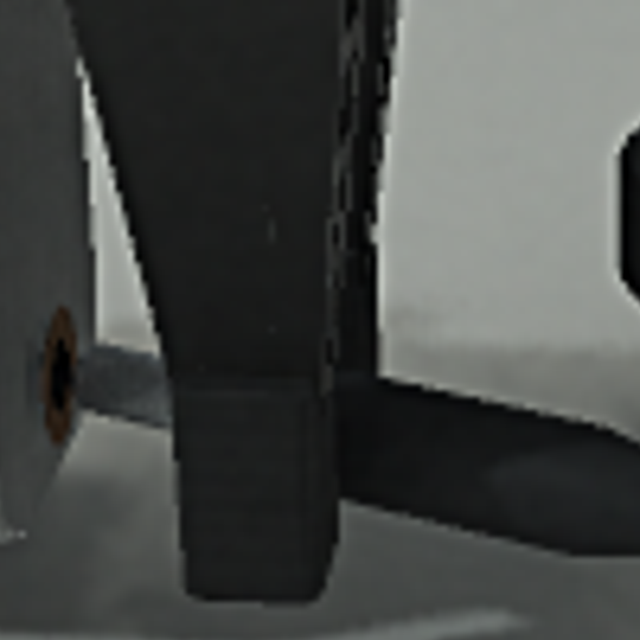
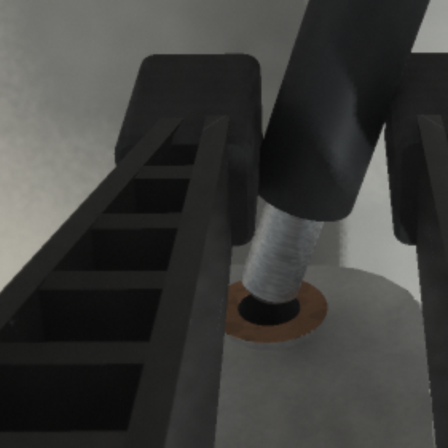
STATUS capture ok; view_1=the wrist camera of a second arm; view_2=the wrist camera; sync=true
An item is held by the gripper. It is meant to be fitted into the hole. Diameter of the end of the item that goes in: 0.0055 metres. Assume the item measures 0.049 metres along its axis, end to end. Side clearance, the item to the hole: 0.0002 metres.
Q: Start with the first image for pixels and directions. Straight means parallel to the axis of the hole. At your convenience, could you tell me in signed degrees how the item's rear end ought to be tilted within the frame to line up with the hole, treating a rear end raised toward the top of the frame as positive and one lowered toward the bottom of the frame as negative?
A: +9°
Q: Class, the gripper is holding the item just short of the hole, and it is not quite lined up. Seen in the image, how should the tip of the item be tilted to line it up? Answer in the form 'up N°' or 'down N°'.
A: down 9°
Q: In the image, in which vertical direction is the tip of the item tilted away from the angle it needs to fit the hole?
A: Up
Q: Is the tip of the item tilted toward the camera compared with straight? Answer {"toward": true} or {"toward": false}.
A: {"toward": false}
